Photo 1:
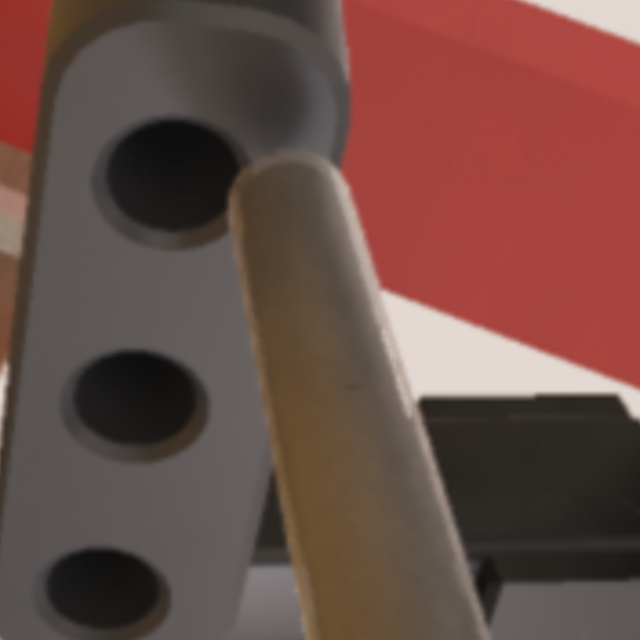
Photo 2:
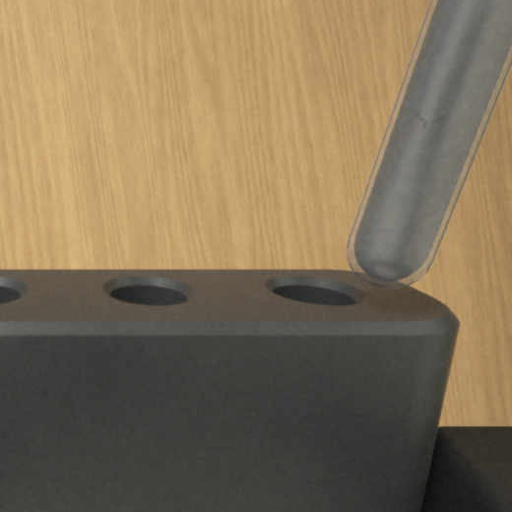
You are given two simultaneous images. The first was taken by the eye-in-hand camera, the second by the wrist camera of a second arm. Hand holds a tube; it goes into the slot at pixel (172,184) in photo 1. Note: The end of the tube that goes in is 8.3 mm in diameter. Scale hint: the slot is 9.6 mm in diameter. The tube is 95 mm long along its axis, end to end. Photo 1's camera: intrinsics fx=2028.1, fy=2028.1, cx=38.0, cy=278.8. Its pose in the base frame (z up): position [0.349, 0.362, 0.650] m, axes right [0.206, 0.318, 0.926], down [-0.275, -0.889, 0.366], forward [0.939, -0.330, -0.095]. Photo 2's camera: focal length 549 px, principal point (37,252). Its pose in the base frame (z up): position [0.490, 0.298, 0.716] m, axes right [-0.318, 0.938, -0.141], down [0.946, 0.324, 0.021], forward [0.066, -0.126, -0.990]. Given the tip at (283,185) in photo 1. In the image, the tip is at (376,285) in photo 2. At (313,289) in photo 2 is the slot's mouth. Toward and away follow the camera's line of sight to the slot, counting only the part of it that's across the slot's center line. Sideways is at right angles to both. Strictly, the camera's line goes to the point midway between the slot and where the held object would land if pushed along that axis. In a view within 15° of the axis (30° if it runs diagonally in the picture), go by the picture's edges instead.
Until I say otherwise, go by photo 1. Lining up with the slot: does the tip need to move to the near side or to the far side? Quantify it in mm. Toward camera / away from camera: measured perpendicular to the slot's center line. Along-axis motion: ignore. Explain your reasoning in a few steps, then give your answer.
Photo 1: tip at (283,185), slot at (172,184)
Photo 2: tip at (376,285), slot at (313,289)
Let g be the gap along the axis, d the offset away from photo 1's camera, and s the offset to the right in photo 1
s ≈ 7.7 mm
In photo 1 it looks -0.1 mm out along the axis: 0.55 g + 0.83 d - 0.04 s = -0.1
In photo 2 it looks 1.4 mm out along the axis: 0.96 g - 0.18 d - 0.23 s = 1.4
Solving: g = 3.0 mm, d = -1.7 mm
Final answer: far side, 1.7 mm

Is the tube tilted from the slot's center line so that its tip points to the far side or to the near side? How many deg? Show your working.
If it were straight, the tube would be seen about 34° from end-on
It's seen about 26° from end-on
Its tail end leans 34 - 26 = 8° to the near side, so its tip points to the far side
Final answer: far side, 8°

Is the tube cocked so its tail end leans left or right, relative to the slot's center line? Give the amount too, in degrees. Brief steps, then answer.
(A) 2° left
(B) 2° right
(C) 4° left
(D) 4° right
Tip at (283,185)
30 mm back along its center line: (339,411)
If it were straight, that would be at (300,476)
The difference has a component of 38.4 px right
At about 17.89 px/mm, that's 38.4 / 17.89 = 2.1 mm
Its tail end leans asin(2.1 / 30) = 4° that way, so its tip points left
Final answer: D
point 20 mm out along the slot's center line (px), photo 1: (169,360)
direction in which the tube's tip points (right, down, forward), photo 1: [0.00, -0.46, 0.89]
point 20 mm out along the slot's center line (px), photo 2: (336,126)
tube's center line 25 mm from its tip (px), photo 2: (463,49)
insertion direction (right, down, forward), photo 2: [0.00, 0.97, 0.26]
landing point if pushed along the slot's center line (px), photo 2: (372,310)
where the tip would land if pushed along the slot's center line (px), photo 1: (282,161)
